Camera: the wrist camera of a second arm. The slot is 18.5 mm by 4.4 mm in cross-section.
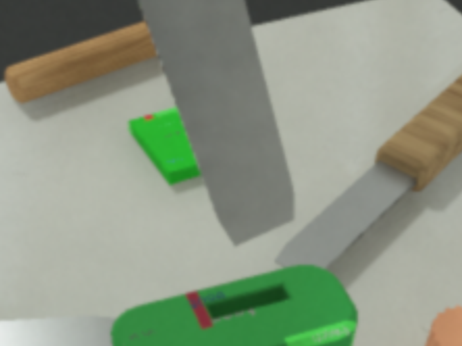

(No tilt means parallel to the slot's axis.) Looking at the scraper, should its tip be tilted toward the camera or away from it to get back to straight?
toward
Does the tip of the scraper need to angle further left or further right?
Further left
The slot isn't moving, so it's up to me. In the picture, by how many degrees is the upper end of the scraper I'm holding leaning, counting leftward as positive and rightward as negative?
16.3°
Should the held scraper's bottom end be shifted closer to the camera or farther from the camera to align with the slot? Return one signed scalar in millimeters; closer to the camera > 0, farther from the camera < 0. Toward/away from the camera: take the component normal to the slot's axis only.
+0.9
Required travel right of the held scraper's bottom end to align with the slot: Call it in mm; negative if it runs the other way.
-2.2
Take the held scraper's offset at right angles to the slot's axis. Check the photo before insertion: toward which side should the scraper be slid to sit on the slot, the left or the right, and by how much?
The left, 2.2 mm
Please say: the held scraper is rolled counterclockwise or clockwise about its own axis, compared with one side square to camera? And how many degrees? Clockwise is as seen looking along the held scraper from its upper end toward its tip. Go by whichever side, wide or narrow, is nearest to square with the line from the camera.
9.4° counterclockwise
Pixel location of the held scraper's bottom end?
x=264, y=231
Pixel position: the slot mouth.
x=248, y=300
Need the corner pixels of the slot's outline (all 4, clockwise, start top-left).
x=206, y=304, x=283, y=284, x=291, y=297, x=212, y=318
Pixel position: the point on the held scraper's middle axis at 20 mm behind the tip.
x=240, y=155
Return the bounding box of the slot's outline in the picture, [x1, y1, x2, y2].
[206, 284, 291, 318]
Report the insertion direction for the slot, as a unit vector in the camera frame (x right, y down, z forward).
[-0.03, 0.63, 0.78]
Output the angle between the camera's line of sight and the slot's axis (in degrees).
43.3
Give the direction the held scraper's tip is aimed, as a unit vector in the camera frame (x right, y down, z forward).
[0.25, 0.60, 0.76]
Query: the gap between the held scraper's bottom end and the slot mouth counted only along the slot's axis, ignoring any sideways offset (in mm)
19.8
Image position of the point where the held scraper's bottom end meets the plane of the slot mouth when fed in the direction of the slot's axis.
x=258, y=298
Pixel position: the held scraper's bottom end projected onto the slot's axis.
x=253, y=234
